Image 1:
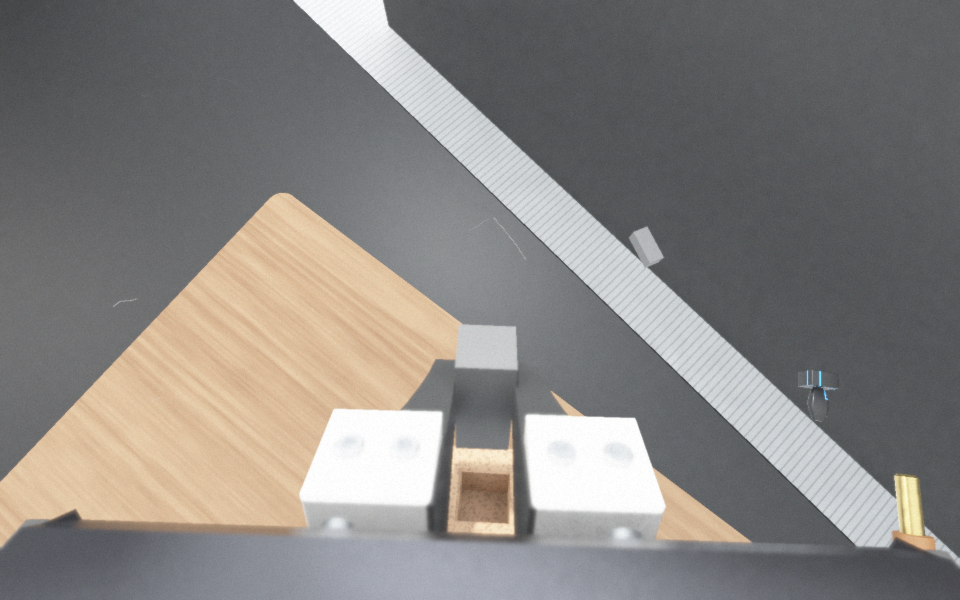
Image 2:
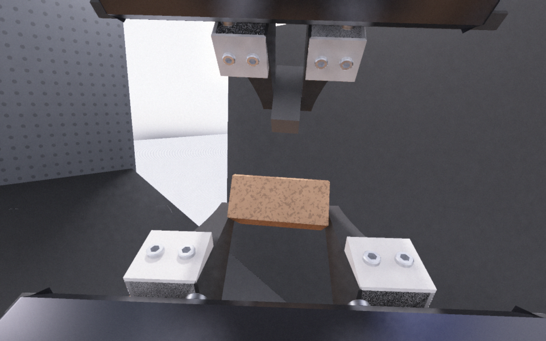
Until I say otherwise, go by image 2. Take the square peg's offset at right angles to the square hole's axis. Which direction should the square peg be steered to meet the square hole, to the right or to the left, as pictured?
It should be steered to the right.

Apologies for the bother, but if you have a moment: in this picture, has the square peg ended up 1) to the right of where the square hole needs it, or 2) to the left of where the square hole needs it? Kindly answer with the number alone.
2

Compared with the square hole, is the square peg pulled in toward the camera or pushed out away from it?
Pushed out

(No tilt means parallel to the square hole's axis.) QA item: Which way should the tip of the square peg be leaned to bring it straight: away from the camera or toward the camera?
The tip should be leaned 3° away from the camera.

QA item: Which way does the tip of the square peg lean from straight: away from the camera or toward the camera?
The tip leans 3° toward the camera.

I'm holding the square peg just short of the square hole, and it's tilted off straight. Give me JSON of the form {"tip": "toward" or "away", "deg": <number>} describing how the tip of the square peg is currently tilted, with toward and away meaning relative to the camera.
{"tip": "toward", "deg": 3}
